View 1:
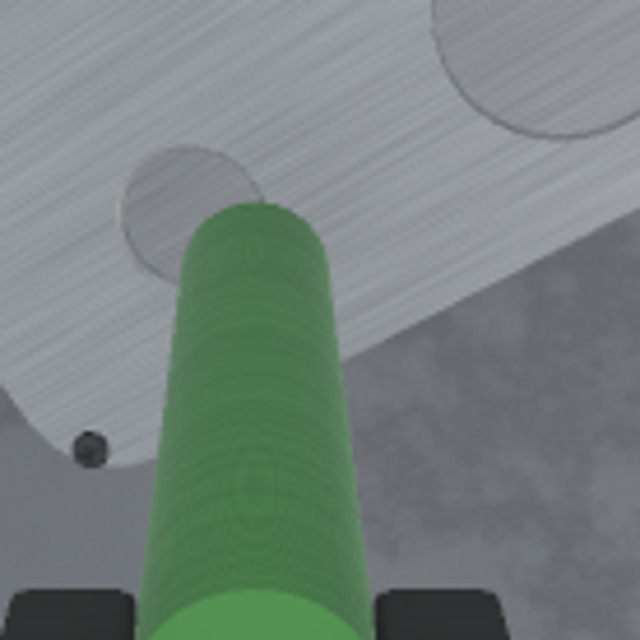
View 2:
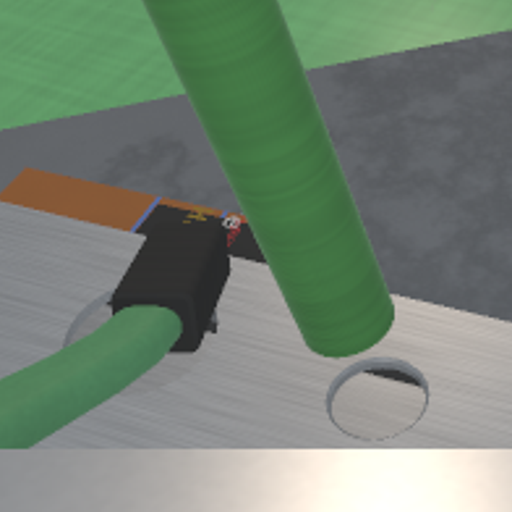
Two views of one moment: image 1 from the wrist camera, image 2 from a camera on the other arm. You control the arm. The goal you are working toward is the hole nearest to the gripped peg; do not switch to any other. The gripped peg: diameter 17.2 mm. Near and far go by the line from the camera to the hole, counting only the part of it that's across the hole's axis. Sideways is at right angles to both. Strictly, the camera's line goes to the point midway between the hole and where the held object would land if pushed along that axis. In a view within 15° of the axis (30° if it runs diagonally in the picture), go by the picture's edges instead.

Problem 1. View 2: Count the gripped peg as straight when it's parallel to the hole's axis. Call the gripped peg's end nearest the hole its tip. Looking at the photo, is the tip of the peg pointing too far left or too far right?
It's pointing too far right.
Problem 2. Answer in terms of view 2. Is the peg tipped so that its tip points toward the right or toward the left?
Its tip points toward the right.
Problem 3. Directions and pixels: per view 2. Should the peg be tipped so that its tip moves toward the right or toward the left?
Its tip should move toward the left.
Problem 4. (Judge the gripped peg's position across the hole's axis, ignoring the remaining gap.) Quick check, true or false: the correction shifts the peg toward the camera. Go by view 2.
True
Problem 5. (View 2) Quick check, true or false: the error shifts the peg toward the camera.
False
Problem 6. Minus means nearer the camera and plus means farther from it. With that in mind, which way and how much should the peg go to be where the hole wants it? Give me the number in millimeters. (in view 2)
-9.0 mm
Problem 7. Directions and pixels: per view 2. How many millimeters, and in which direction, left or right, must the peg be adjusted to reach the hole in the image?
2.6 mm, right
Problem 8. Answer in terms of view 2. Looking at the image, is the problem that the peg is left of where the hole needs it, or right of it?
It's left of it.
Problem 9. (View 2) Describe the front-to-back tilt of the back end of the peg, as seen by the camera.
Leaning away from the camera
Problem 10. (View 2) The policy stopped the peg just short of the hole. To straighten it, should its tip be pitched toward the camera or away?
Its tip should be pitched away from the camera.
